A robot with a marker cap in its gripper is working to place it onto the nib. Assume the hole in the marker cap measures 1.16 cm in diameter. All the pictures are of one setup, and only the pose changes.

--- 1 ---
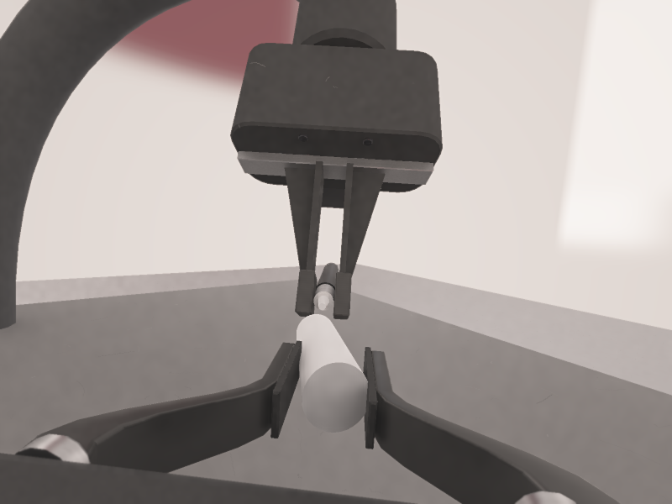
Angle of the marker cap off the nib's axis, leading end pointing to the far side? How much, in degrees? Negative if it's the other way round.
+8
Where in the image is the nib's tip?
(322, 306)
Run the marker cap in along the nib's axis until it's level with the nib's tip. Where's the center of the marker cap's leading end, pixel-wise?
(321, 310)
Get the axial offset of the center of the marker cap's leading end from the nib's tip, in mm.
27 mm

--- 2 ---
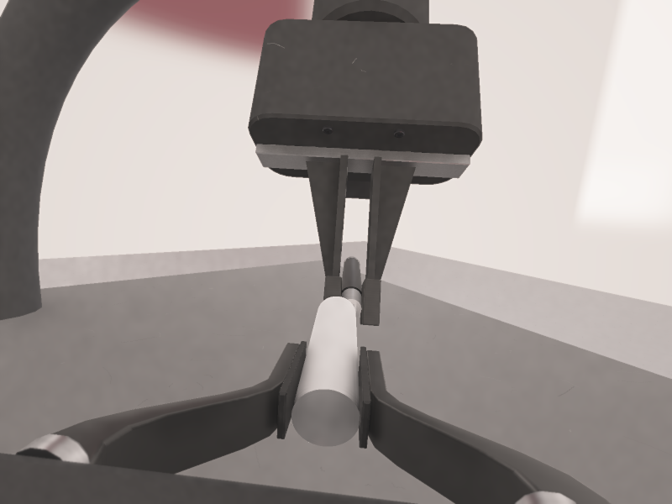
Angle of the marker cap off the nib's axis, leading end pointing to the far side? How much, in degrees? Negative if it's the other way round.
-4
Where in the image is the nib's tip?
(350, 317)
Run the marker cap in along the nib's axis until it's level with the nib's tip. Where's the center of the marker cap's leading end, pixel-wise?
(339, 295)
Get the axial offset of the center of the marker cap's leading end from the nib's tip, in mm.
20 mm
